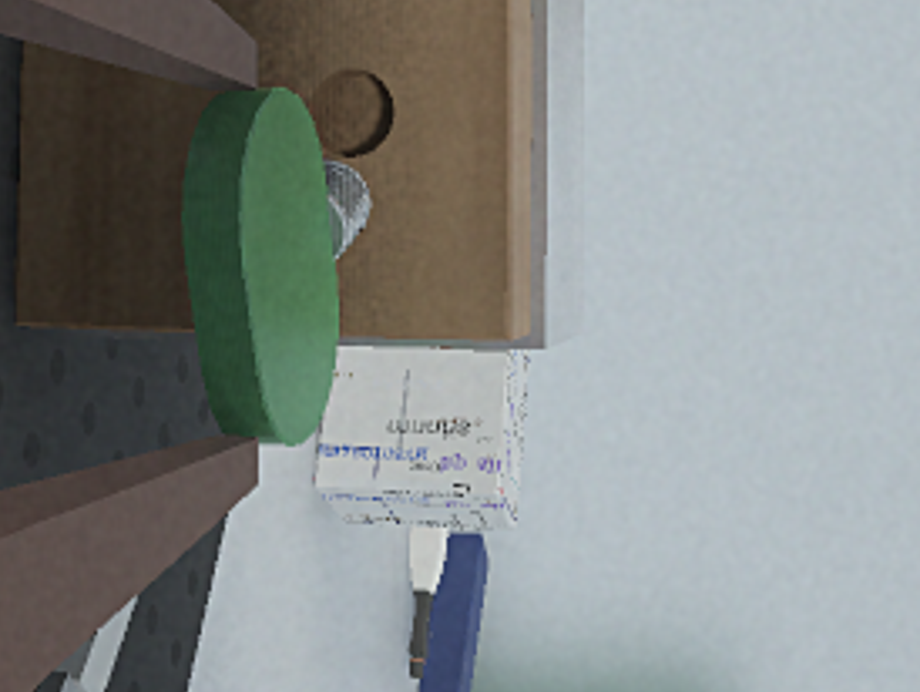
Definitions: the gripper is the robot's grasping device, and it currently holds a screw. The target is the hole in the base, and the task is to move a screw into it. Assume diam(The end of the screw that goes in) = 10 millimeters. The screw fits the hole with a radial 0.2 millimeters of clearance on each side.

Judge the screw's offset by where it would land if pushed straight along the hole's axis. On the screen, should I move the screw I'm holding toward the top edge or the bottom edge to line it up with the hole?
top

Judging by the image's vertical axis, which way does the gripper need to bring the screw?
Up

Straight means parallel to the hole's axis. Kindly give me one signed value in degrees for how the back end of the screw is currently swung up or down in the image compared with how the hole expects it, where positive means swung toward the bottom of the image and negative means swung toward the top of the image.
+21°

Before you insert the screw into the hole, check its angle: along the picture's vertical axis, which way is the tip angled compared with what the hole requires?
Up
